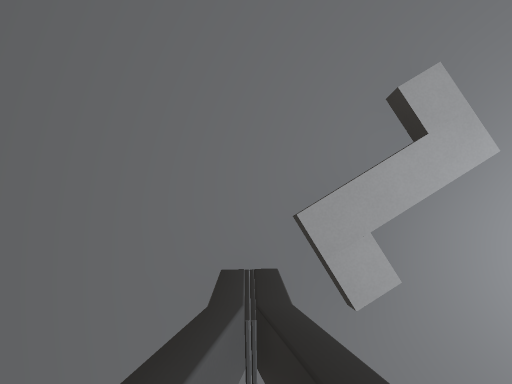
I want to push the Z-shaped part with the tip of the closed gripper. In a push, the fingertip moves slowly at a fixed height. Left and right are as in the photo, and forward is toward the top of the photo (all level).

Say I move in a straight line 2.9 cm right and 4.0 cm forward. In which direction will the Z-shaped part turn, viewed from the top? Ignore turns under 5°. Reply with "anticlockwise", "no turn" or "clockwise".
clockwise
